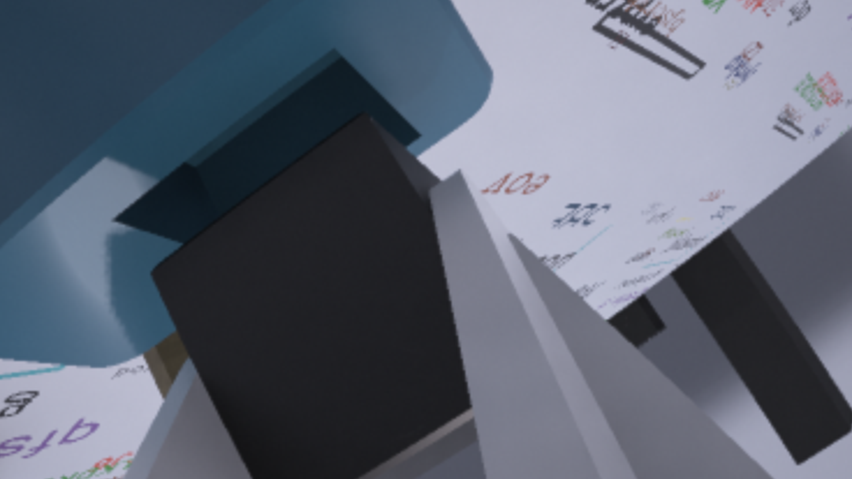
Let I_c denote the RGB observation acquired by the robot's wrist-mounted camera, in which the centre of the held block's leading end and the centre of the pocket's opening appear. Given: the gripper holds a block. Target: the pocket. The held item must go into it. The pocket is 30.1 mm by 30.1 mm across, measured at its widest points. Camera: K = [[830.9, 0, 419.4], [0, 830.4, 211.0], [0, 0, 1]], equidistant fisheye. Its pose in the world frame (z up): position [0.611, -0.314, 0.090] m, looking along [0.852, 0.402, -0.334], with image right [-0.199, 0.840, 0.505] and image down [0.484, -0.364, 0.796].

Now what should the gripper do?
It's lined up and straight, so guide it straight in.
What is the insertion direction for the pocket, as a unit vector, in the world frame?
[0.00, 0.00, -1.00]
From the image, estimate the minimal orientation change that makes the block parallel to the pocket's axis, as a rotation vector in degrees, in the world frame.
[0, 0, 0]
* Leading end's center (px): (307, 218)
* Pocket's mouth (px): (281, 173)
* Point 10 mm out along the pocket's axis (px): (320, 242)
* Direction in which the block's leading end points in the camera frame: [-0.51, -0.80, 0.33]
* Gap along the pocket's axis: 6.5 mm
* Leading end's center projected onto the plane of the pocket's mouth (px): (282, 174)
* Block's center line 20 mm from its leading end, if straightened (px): (393, 366)
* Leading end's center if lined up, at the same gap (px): (306, 217)
